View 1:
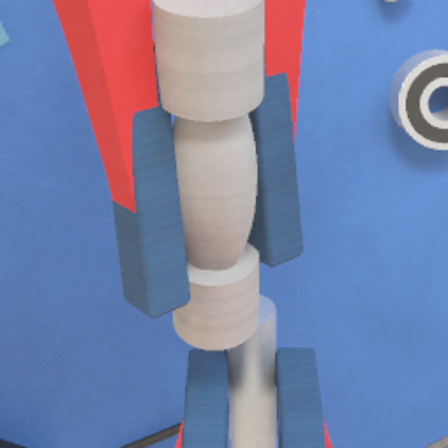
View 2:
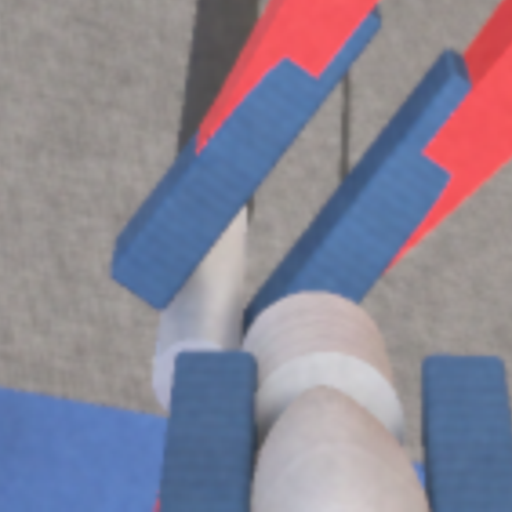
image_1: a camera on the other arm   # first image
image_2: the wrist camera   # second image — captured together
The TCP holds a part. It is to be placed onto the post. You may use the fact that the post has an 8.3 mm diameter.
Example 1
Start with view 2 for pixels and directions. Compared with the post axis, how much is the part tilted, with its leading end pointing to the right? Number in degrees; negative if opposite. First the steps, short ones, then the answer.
Leading end at [313, 363]
20 mm back along its center line: [333, 477]
If it were straight, that would be at [317, 500]
The difference has a component of 14.8 px to the right
At about 12.62 px/mm, that's 14.8 / 12.62 = 1.2 mm
Its tail end leans asin(1.2 / 20) = 3° that way, so its leading end points to the left
=> -3
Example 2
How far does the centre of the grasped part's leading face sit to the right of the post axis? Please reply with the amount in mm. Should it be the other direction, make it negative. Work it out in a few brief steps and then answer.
Leading end at [313, 363], post at [196, 380]
Gap along the axis ≈ 6.5 mm
Pushed straight on, it lands at [311, 326]
Its miss has a component of 114.2 px to the right
Scale that way ≈ 10.57 px/mm
Offset = 114.2 / 10.57 = 10.8 mm
=> 10.8
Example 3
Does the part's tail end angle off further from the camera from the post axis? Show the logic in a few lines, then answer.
Leading end at [313, 363]
20 mm back along its center line: [333, 477]
If it were straight, that would be at [317, 500]
The difference has a component of 23.1 px nearer to the camera
At about 11.81 px/mm, that's 23.1 / 11.81 = 2.0 mm
Its tail end leans asin(2.0 / 20) = 6° that way, so its leading end points further from the camera
=> No
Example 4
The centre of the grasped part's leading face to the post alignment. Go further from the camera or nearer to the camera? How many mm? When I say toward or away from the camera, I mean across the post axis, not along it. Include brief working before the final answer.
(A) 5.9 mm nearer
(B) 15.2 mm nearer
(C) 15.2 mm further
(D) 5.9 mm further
View 2: leading end at [313, 363], post at [196, 380]
View 1: leading end at [215, 318], post at [251, 308]
Let g be the gap along the axis, d the offset away from view 2's camera, and s the offset to the right in view 2
s ≈ 10.8 mm
In view 2 it looks -2.3 mm out along the axis: 0.51 g + 0.86 d - 0.05 s = -2.3
In view 1 it looks -1.4 mm out along the axis: 0.8 g + 0.5 d - 0.34 s = -1.4
Solving: g = 6.5 mm, d = -5.9 mm
=> D
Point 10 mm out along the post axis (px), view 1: [250, 258]
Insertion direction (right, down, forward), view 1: [0.01, 0.95, 0.30]
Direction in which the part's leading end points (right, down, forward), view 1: [0.01, 0.91, 0.40]
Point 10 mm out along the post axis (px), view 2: [190, 442]
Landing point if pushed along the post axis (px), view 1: [216, 353]
